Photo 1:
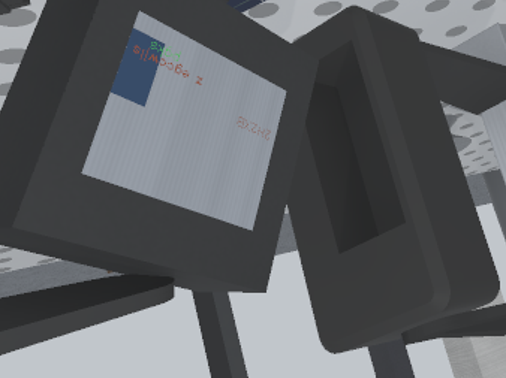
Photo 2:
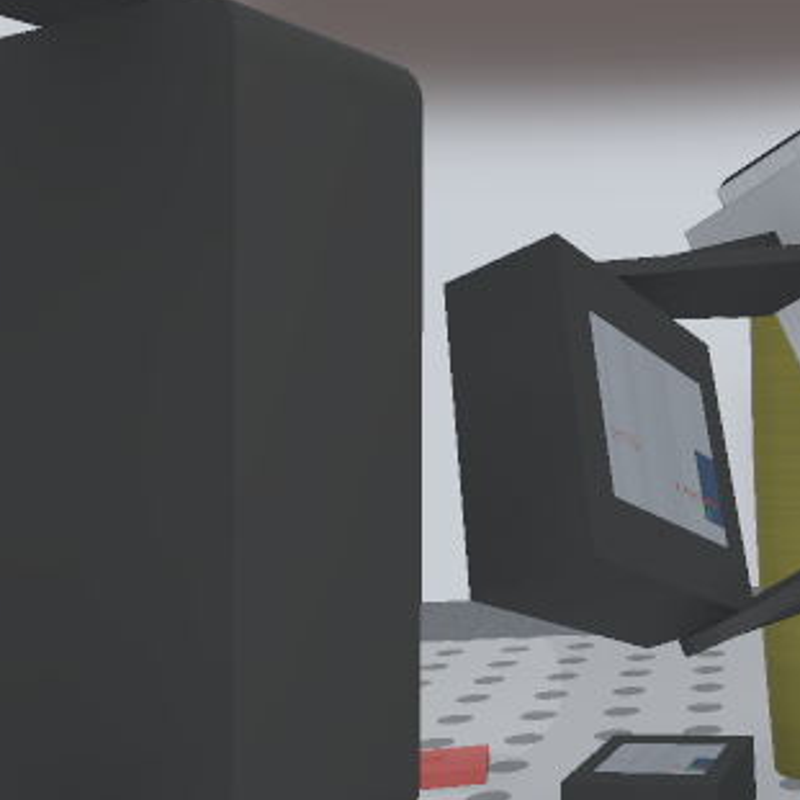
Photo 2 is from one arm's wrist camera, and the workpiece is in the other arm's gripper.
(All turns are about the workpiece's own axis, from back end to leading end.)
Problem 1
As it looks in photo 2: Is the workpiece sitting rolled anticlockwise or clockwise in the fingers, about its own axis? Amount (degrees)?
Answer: clockwise, 8°
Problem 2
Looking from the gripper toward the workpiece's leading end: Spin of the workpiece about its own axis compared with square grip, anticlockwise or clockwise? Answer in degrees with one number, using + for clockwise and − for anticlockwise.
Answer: -8
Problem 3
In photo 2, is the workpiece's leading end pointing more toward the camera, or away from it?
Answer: toward
